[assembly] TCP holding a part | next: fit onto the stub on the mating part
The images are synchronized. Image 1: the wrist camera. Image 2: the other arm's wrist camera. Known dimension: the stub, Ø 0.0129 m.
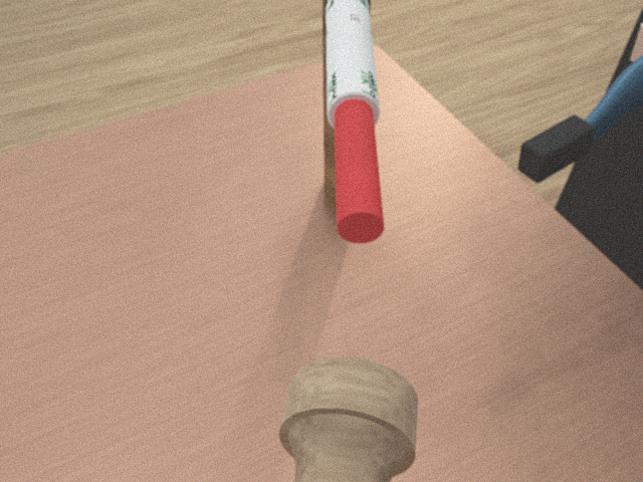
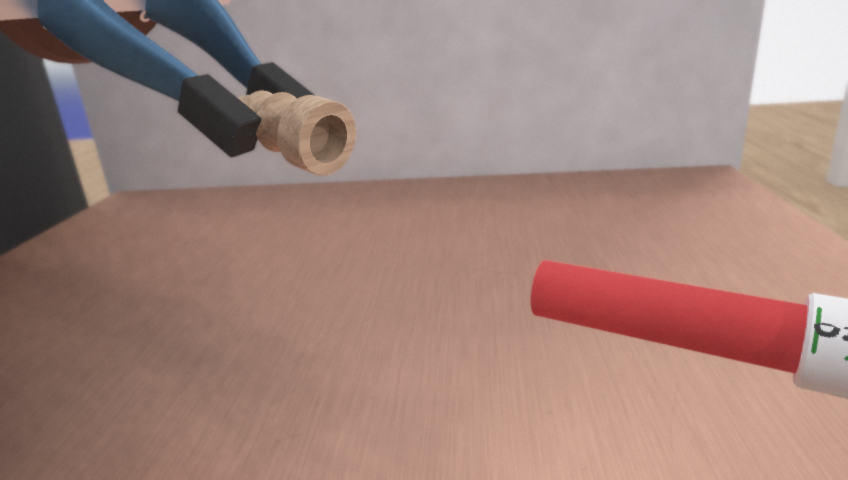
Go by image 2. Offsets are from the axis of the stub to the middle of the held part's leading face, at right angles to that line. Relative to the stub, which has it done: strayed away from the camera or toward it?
toward
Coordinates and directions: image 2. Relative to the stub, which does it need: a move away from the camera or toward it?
away
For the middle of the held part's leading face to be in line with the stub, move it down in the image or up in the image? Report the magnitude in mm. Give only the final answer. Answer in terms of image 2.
down, 29.2 mm
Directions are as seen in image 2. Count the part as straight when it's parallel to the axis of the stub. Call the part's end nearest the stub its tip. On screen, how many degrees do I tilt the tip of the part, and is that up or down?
11°, up
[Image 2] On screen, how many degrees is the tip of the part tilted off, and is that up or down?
11°, down
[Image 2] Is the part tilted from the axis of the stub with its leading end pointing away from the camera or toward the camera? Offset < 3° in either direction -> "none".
toward
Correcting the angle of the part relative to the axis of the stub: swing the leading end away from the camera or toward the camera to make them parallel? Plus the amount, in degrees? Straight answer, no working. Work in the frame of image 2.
away, 6°
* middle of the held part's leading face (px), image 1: (353, 395)
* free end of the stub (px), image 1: (360, 228)
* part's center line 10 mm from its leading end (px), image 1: (345, 453)
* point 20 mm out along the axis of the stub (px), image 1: (364, 288)
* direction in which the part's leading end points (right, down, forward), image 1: [0.17, -0.66, 0.73]
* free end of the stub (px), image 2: (540, 287)
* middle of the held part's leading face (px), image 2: (329, 139)
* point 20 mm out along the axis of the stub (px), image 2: (463, 272)
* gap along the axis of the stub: 62.1 mm
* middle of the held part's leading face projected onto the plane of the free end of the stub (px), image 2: (551, 156)
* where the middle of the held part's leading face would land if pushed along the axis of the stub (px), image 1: (343, 143)
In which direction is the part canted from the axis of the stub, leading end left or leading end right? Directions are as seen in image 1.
right
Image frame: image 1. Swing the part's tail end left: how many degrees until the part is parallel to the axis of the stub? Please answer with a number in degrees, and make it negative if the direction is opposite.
-9
